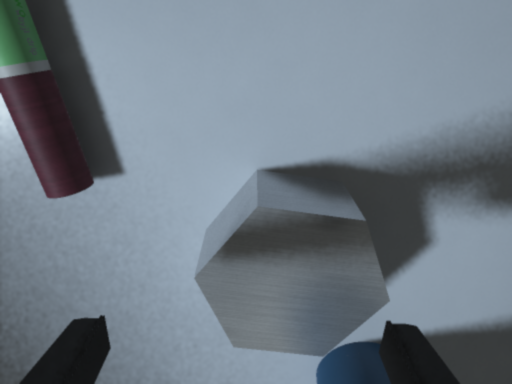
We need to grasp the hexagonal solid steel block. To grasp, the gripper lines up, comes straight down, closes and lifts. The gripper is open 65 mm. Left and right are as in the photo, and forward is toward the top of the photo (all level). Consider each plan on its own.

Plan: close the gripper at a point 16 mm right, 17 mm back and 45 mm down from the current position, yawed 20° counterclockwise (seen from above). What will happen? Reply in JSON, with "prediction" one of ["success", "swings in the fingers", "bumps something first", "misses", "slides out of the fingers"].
{"prediction": "success"}

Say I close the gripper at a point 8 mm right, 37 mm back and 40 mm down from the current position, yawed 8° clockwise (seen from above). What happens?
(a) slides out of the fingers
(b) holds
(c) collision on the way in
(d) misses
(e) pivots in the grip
a

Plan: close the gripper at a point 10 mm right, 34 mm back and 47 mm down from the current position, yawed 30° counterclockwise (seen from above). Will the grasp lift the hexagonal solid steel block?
No.

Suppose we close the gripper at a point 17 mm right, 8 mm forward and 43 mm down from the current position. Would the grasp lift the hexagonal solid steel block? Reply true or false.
false

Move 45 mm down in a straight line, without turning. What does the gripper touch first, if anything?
The hexagonal solid steel block

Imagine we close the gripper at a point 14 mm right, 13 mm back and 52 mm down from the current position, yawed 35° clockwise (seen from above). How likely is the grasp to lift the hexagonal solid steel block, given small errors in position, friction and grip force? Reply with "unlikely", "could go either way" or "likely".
likely

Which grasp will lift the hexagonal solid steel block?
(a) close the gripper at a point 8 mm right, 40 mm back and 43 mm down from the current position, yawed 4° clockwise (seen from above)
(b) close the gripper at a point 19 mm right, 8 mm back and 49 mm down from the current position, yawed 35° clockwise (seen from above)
(b)
